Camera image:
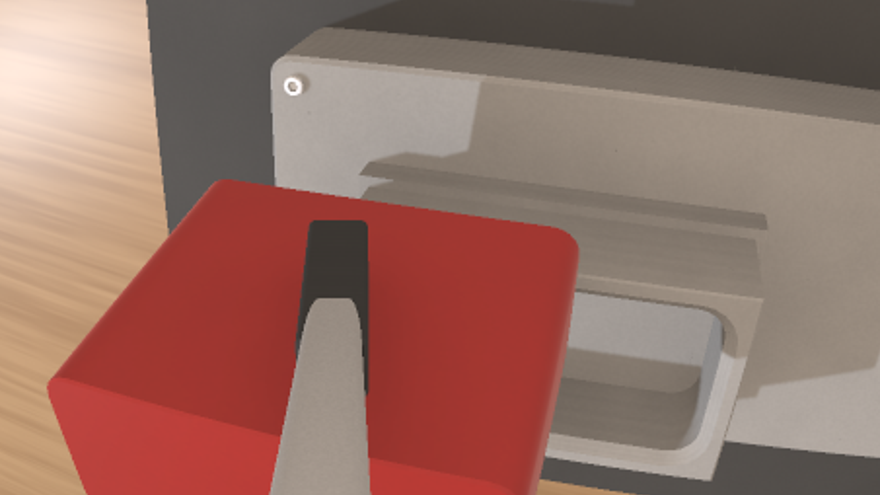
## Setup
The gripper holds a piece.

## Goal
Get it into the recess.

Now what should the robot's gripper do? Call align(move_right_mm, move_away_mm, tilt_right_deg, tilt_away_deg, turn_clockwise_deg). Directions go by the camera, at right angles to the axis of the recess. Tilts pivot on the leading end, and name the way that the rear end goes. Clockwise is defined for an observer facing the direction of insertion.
align(28.0, 10.7, -2, -6, 0)
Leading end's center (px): (385, 275)
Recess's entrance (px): (532, 369)
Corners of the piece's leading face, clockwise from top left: (206, 174), (583, 229), (563, 371), (227, 309)
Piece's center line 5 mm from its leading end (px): (376, 295)
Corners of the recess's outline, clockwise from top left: (358, 264), (732, 320), (693, 461), (358, 404)
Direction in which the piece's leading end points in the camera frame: [0.31, -0.48, 0.82]
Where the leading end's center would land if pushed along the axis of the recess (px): (395, 259)
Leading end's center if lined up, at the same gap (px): (527, 387)
